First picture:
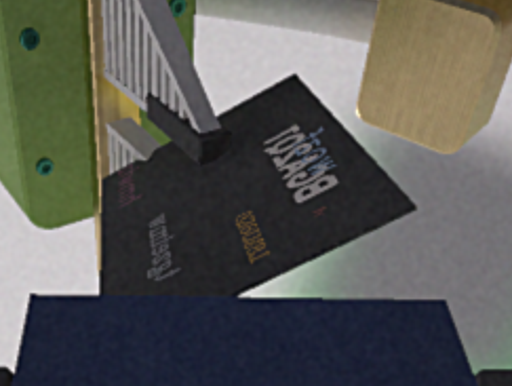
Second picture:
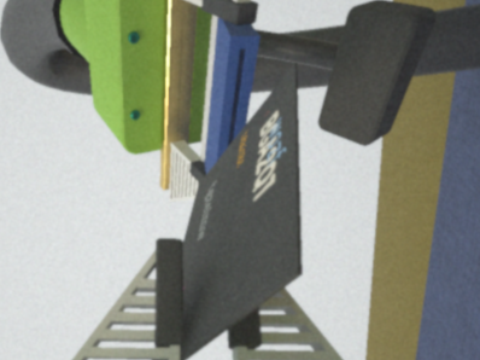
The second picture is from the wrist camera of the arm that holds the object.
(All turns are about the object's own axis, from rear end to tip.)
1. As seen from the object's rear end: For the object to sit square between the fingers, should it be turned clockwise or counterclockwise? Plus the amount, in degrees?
Counterclockwise, 27°
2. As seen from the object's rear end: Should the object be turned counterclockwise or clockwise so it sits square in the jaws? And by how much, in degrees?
Counterclockwise, 27°
